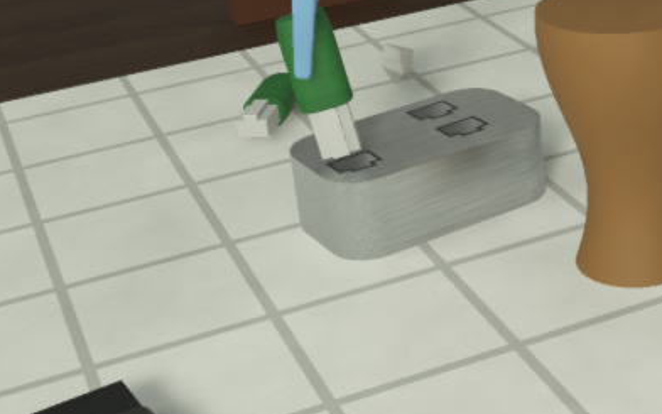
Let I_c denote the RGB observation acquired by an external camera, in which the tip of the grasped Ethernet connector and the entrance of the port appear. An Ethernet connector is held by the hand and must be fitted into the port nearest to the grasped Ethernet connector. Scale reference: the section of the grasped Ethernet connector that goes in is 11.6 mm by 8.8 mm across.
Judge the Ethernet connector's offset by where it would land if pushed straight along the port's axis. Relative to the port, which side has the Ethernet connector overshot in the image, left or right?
Left
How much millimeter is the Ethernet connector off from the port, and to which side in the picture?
3.1 mm to the left
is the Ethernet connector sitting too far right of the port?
no
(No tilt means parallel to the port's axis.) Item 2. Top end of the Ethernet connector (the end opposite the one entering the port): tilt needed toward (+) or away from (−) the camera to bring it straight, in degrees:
7°
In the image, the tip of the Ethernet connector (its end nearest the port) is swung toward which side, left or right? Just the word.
right
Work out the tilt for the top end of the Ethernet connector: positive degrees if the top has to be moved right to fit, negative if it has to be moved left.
+9°
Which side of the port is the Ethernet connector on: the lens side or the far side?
the far side
